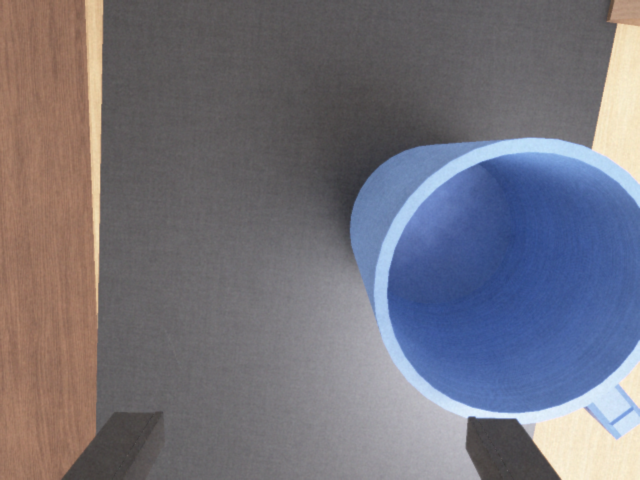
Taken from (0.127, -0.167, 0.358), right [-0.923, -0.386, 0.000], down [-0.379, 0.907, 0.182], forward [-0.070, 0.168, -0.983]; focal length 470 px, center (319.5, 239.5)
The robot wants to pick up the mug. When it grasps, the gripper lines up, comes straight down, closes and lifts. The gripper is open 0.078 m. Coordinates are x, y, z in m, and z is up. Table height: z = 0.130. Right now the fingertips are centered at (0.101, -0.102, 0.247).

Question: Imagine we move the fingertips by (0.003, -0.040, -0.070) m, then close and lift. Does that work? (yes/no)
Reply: yes

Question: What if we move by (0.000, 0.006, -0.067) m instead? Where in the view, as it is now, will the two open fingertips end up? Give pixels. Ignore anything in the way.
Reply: (214, 343) and (408, 346)

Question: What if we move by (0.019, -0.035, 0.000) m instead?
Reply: (140, 278) and (460, 283)
